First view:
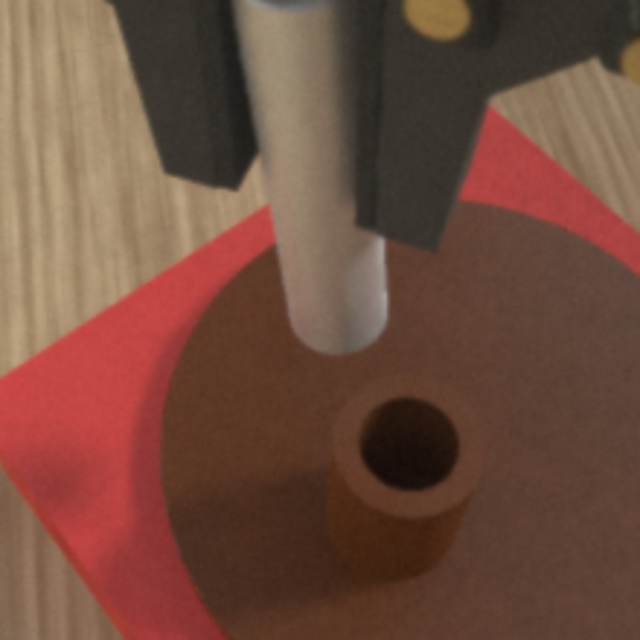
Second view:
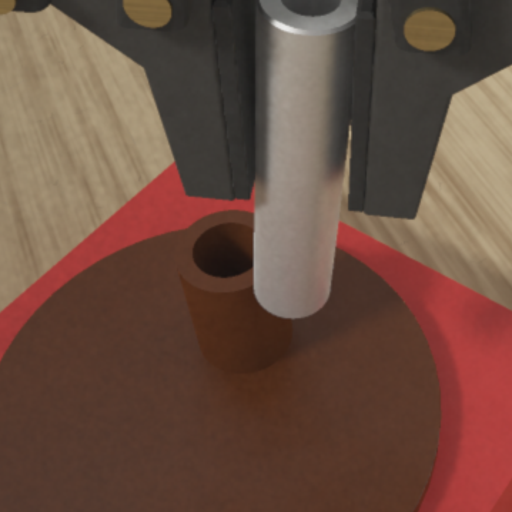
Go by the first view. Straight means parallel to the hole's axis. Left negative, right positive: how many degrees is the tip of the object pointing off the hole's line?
7°

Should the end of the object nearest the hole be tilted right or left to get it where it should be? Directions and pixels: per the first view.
left

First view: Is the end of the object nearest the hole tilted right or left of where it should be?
right

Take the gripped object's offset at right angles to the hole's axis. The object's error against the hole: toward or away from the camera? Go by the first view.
Away

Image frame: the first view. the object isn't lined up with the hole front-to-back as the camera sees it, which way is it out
back, away from the camera

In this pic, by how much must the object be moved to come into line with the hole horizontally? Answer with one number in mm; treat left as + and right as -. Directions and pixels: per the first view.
-10 mm

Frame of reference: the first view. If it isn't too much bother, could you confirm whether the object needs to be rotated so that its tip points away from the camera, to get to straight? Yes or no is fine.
Yes

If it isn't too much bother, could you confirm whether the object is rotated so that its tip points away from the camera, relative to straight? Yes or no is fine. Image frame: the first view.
No
